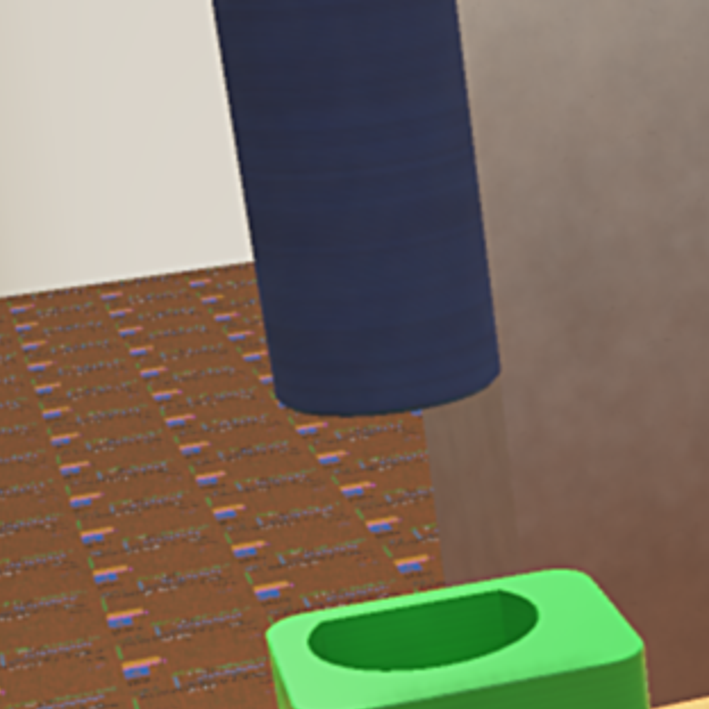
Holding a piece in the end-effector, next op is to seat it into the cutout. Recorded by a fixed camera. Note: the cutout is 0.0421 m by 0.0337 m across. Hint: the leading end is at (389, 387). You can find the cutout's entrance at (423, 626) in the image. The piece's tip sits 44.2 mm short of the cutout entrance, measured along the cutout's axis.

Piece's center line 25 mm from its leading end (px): (369, 244)
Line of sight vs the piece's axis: 76 degrees
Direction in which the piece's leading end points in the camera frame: [0.08, 0.92, 0.38]
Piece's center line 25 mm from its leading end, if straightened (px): (369, 244)
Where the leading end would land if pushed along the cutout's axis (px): (422, 624)
